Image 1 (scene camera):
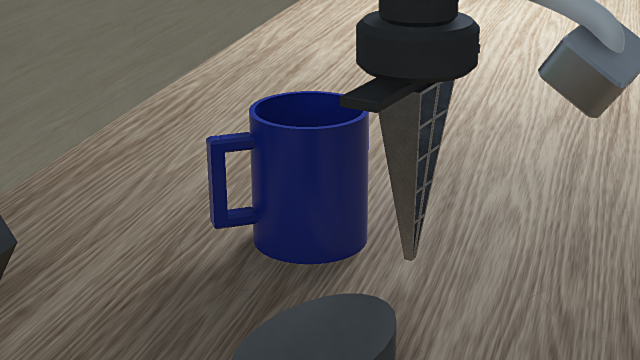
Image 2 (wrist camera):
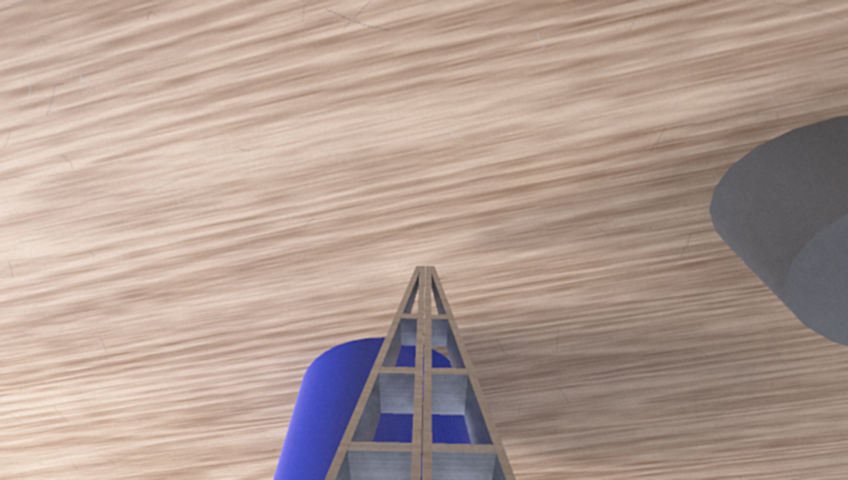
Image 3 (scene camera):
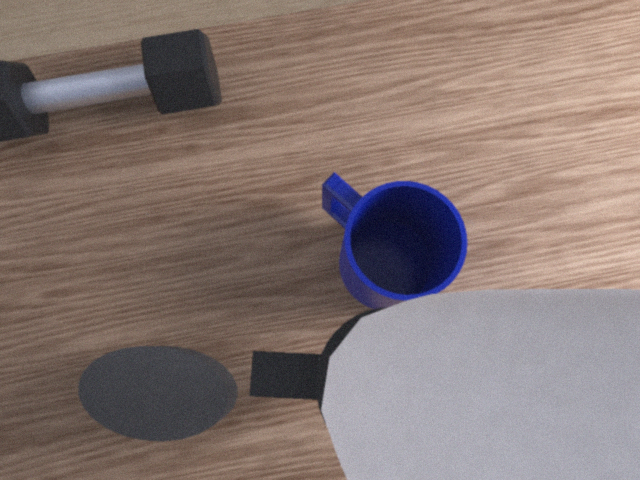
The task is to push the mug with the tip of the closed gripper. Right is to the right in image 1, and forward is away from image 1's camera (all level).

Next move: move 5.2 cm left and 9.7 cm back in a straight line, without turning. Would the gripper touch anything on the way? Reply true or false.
true
